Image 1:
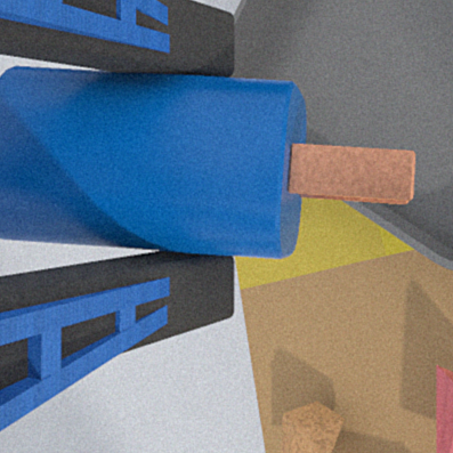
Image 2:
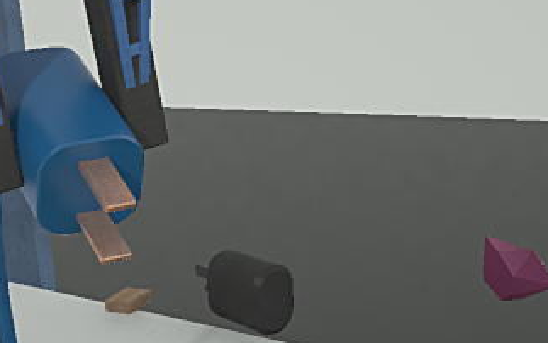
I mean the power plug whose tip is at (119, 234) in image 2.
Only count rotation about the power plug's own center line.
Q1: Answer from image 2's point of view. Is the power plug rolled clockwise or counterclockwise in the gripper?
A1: Clockwise
